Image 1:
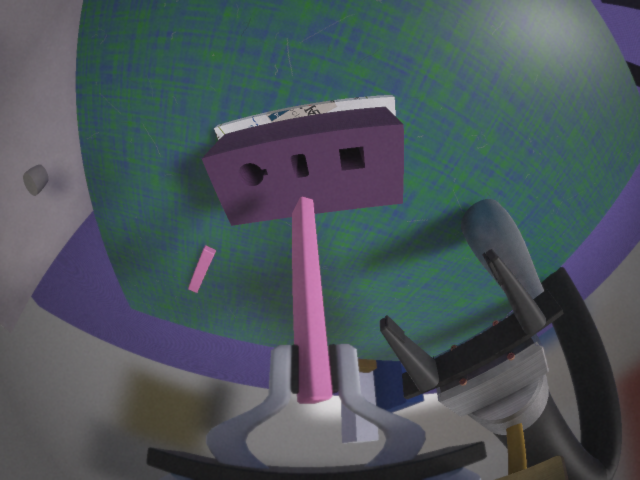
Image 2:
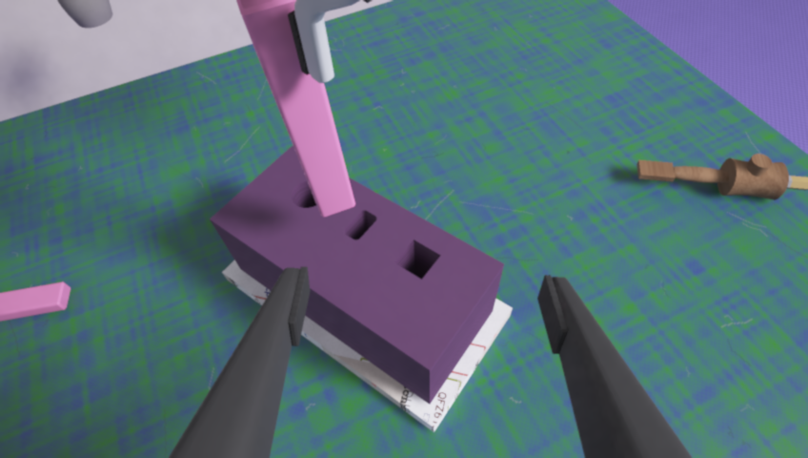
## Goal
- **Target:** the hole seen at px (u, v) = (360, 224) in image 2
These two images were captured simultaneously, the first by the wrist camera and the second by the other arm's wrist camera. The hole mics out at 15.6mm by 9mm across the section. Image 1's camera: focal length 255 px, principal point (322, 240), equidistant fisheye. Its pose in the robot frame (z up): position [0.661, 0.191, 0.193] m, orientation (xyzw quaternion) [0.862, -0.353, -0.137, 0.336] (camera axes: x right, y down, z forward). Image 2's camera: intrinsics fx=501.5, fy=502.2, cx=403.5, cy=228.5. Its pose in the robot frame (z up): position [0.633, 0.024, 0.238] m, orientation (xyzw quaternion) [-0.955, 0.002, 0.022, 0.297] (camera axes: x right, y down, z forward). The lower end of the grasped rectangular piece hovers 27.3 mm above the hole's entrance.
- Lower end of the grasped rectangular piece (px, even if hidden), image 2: (336, 205)
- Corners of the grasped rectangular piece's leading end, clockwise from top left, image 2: (319, 204), (349, 194), (353, 205), (323, 216)
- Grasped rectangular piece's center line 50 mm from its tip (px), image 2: (309, 122)
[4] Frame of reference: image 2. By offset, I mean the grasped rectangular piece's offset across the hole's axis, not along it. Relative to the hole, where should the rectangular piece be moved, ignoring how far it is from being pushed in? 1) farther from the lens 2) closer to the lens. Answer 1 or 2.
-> 1
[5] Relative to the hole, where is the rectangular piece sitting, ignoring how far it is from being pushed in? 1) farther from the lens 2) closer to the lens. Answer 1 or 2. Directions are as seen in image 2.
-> 2
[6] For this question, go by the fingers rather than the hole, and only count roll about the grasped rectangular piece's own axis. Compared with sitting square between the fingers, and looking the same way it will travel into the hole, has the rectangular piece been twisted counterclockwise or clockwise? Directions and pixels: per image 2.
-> clockwise
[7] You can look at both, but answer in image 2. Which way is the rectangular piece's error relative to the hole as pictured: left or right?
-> Left
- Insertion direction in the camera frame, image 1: [0.00, -0.68, 0.74]
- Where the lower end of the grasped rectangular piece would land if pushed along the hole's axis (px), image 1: (305, 181)
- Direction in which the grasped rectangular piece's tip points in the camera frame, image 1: [-0.08, -0.74, 0.67]
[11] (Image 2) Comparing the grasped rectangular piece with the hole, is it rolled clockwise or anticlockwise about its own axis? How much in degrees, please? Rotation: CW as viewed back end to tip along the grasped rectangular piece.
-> Clockwise, 33°
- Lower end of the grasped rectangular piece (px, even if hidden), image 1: (302, 206)
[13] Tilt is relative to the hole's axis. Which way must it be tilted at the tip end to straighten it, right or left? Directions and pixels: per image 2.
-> left
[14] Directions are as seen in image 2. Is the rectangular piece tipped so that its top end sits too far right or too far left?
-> left
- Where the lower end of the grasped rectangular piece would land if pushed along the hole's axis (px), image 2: (346, 243)
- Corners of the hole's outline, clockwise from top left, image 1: (289, 155), (304, 153), (309, 176), (295, 178)
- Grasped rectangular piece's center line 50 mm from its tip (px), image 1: (306, 287)
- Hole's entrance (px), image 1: (299, 166)
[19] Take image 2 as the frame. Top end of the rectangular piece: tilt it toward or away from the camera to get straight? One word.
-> away
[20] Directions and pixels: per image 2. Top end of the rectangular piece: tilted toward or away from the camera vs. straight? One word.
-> toward
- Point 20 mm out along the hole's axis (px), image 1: (297, 182)
